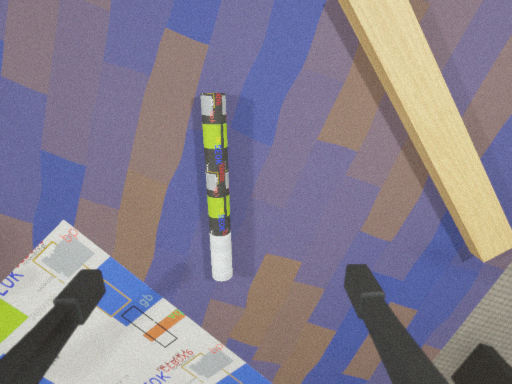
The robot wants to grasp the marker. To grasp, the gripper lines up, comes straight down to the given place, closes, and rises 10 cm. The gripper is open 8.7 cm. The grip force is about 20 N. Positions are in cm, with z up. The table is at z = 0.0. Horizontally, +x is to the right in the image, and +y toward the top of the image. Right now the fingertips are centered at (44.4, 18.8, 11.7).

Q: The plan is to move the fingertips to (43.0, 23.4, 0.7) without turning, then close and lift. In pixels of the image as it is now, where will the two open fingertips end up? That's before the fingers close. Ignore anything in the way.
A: (148, 116) and (280, 115)

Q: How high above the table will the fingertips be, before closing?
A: 0.7 cm

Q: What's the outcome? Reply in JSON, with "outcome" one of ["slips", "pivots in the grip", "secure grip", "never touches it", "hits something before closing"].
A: {"outcome": "secure grip"}
